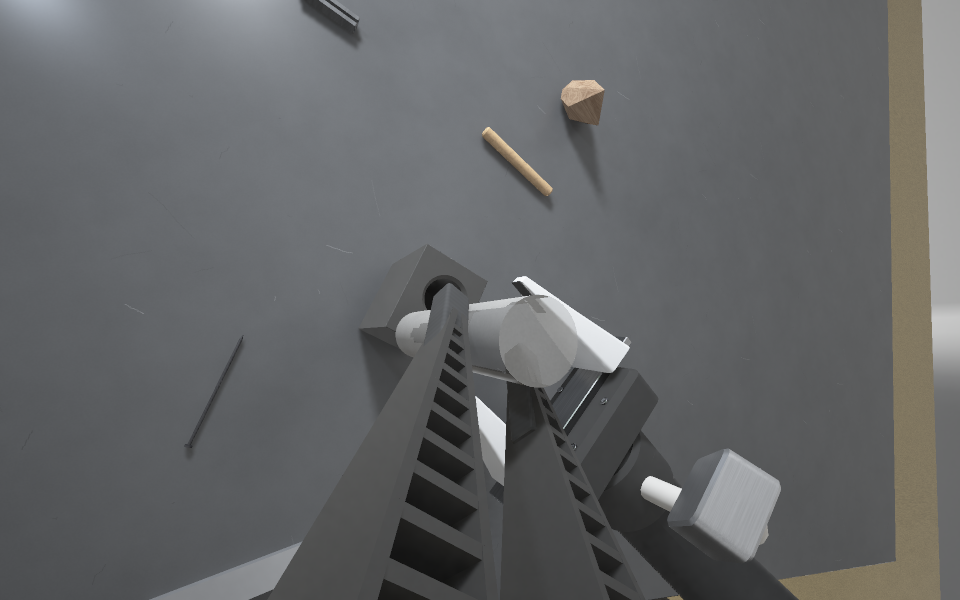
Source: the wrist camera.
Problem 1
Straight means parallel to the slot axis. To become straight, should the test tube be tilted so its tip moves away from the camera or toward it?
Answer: It should be tilted so its tip moves toward the camera.
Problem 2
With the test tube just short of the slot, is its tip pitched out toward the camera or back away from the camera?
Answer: Back away from the camera
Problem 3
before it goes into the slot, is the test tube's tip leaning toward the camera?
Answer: no
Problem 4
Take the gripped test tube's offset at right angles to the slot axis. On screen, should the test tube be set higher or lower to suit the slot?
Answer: higher
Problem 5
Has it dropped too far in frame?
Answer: Yes
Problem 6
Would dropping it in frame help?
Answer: No
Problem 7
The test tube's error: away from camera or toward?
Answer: Toward the camera.
